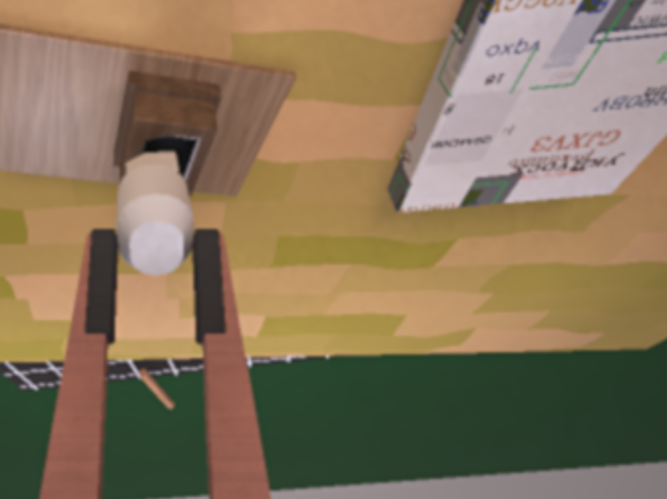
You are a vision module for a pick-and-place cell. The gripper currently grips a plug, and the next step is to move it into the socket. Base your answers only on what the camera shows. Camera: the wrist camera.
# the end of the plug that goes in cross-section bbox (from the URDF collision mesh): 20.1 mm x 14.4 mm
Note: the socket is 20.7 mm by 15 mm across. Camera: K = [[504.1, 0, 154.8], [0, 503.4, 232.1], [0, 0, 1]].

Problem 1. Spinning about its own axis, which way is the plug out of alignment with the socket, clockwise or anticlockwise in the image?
It's out anticlockwise.

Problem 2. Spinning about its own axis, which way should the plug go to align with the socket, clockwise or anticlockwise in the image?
It should go clockwise.

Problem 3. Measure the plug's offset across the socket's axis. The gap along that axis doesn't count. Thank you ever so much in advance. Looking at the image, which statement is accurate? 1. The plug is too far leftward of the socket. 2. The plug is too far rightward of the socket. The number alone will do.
1

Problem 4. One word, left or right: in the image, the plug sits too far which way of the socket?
left

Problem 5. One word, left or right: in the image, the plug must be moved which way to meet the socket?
right

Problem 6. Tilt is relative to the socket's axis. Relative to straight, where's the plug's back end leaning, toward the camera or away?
It's leaning toward the camera.

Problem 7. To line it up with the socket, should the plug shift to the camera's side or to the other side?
the camera's side

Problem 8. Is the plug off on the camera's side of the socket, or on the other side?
the other side

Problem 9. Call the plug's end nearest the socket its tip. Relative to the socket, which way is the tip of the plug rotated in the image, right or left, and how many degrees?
Left, 2 degrees

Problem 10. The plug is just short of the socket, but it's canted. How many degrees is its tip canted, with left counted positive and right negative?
+2°

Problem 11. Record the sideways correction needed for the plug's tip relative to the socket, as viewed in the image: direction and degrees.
Right, 2°
